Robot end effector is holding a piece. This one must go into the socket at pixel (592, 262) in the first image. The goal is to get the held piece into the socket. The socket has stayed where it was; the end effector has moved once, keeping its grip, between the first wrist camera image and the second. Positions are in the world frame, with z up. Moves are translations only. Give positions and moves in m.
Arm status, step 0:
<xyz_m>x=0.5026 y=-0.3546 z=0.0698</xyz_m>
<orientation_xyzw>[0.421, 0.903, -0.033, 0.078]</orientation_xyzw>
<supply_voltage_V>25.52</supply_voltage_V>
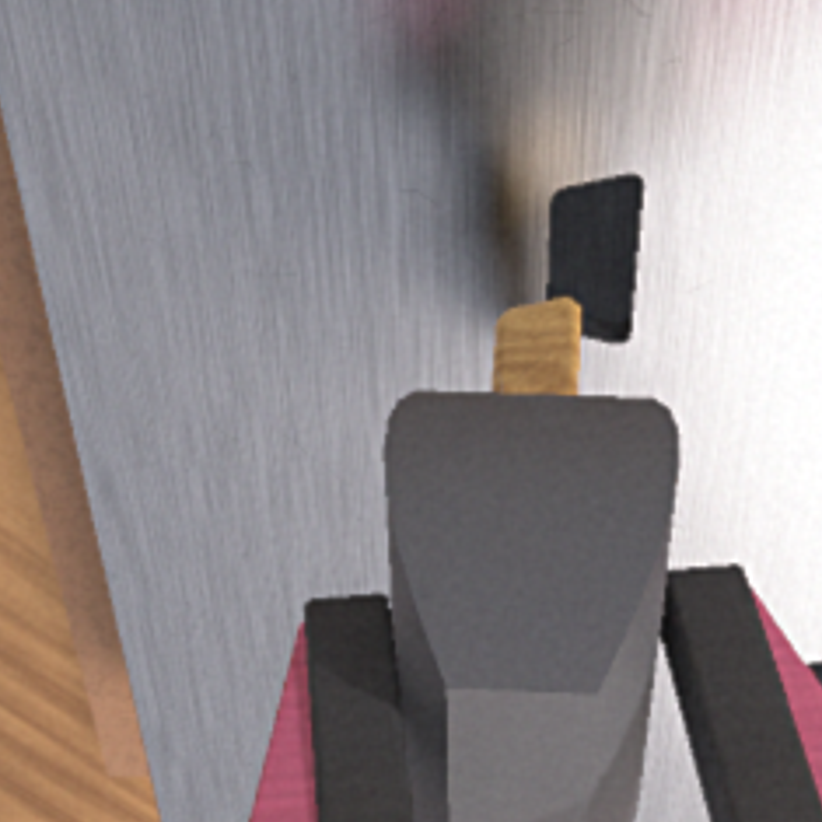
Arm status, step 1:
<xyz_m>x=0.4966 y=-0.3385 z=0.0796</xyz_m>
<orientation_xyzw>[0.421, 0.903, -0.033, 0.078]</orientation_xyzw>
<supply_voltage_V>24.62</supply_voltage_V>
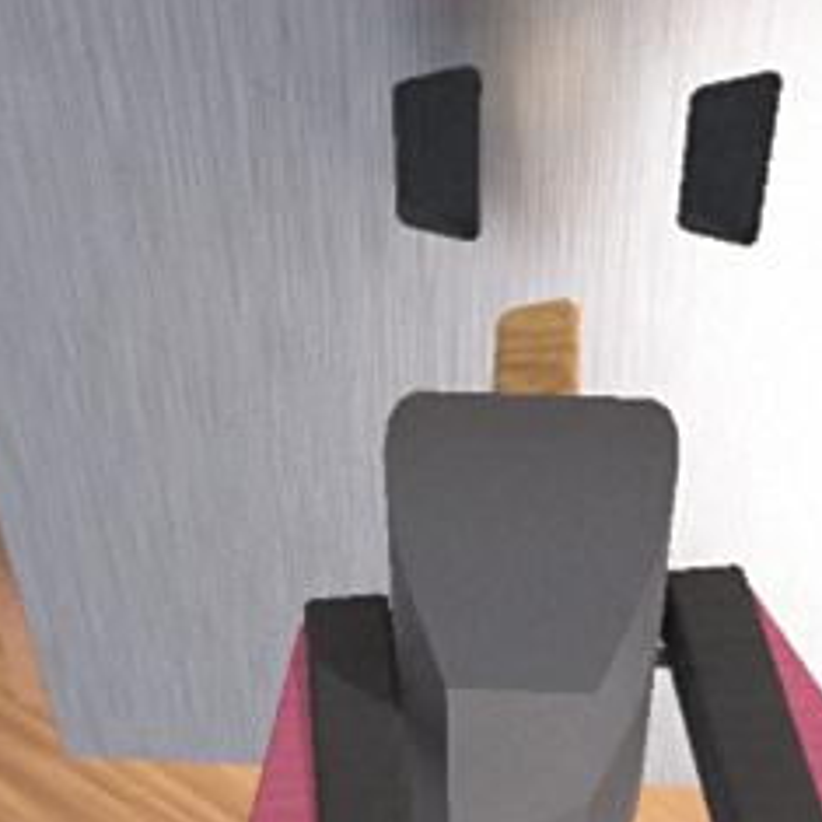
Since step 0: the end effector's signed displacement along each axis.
x=-0.0060 y=0.0161 z=0.0098
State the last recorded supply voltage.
24.62 V
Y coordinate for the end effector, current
-0.3385 m
